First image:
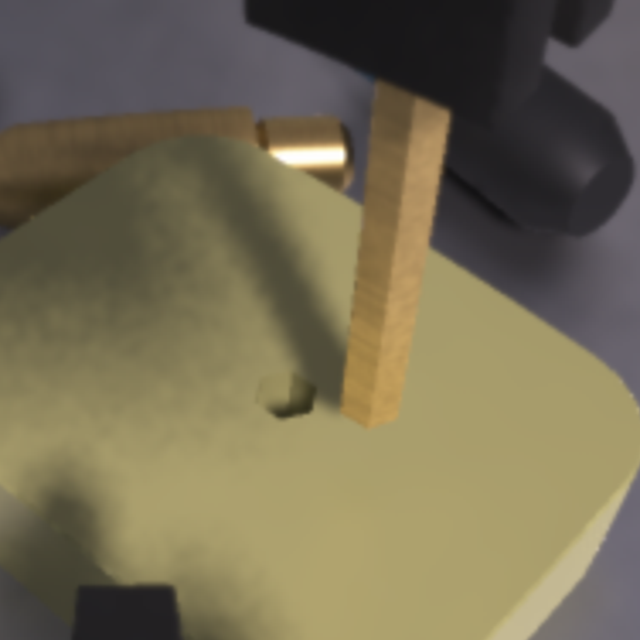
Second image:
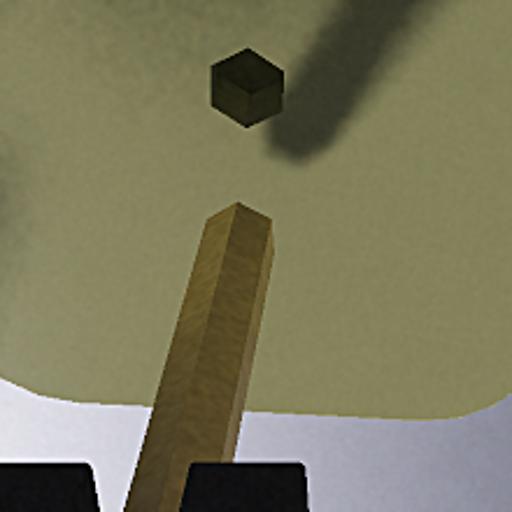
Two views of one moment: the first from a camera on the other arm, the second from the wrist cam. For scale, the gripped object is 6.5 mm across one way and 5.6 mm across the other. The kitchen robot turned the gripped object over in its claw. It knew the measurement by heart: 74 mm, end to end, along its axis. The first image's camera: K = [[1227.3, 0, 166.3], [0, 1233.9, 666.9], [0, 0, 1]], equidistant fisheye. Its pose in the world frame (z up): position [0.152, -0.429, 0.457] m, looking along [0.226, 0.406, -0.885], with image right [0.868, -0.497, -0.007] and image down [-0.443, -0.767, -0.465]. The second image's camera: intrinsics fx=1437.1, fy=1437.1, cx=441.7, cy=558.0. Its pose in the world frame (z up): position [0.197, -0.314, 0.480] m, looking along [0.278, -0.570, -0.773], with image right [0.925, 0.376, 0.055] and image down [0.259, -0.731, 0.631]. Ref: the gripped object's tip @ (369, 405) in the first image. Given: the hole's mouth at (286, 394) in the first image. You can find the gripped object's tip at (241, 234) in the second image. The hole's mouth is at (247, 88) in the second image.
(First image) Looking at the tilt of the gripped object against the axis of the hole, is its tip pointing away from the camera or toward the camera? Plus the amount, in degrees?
away, 2.7°
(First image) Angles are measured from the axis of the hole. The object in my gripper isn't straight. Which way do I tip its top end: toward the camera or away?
Away from the camera.
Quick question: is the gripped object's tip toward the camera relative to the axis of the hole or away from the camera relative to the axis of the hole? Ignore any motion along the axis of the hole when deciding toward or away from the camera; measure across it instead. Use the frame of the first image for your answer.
toward
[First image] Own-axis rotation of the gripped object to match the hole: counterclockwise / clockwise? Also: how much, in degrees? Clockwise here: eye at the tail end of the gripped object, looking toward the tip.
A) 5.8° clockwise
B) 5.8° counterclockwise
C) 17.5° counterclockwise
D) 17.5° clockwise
A
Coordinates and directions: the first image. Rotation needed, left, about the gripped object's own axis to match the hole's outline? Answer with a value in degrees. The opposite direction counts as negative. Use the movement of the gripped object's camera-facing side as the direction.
5.8
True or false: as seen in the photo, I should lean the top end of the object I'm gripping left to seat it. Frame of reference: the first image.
False
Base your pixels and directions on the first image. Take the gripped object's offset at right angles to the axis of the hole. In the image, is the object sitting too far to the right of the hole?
Yes
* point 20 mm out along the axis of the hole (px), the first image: (300, 257)
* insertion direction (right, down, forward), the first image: [0.01, 0.46, 0.89]
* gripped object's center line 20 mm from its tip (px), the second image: (212, 353)
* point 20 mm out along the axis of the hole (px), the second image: (234, 189)
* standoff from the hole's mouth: 6.9 mm
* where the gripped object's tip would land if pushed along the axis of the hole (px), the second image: (245, 199)
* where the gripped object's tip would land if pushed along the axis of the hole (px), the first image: (360, 448)
